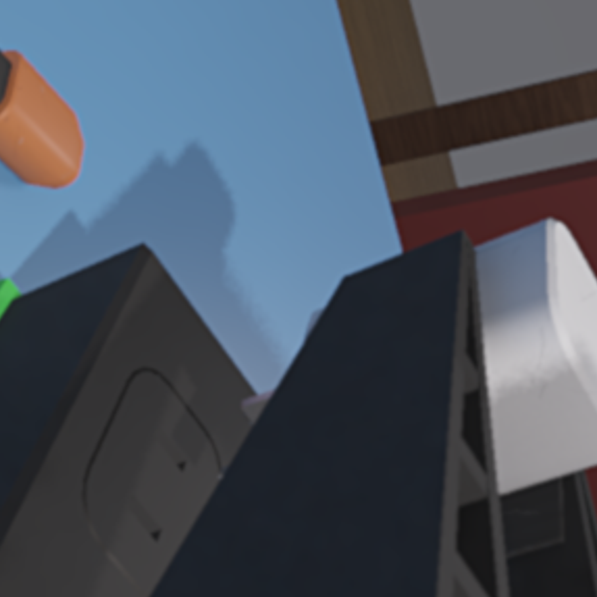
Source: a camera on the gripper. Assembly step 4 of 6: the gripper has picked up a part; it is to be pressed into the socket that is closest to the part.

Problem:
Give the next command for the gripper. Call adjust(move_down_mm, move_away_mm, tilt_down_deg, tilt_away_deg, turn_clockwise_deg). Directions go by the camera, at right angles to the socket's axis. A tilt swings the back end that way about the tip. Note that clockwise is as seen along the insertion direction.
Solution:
adjust(0.0, -0.3, 0, 0, 0)
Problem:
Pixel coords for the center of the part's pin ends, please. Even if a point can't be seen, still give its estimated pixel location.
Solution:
(241, 453)
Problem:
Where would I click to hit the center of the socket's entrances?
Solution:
(158, 482)
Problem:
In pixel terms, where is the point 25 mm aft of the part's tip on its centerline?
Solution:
(401, 397)
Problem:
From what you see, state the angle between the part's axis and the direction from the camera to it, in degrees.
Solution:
59
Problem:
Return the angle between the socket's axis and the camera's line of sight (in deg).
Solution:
55
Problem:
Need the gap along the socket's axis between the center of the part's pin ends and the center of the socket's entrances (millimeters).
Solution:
13.7
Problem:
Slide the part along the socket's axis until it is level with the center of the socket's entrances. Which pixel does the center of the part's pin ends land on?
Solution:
(160, 482)
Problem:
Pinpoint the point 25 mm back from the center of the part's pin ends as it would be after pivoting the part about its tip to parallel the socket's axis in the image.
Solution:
(401, 397)
